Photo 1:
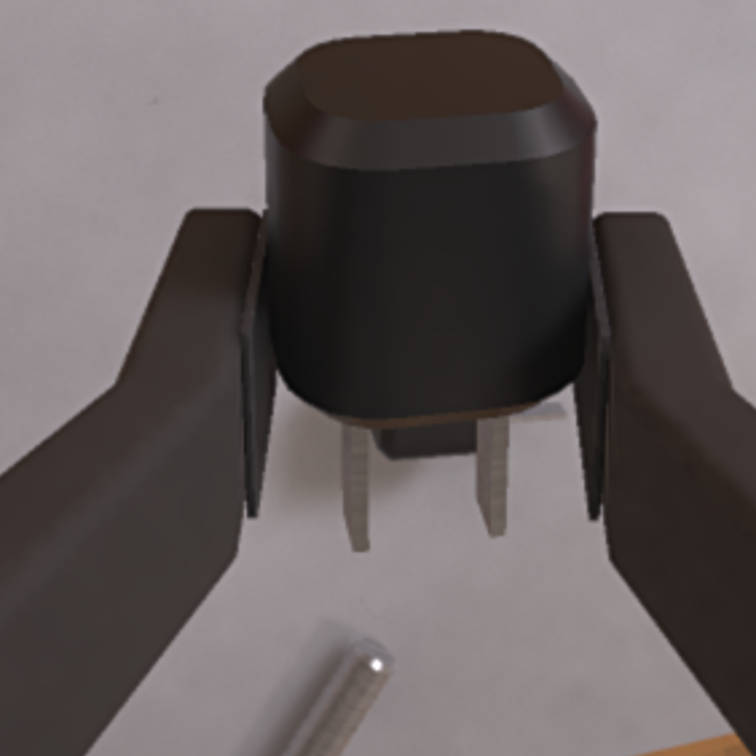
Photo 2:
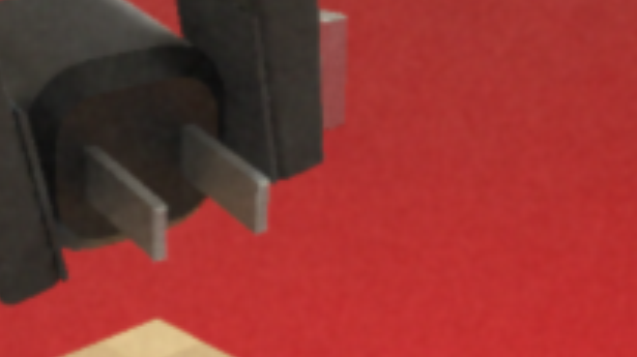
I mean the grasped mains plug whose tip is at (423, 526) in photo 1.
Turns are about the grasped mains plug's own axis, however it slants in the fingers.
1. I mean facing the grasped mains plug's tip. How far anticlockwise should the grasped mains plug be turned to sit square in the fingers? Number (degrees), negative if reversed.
11.1
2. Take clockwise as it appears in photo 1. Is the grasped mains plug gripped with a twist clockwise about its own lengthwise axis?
no
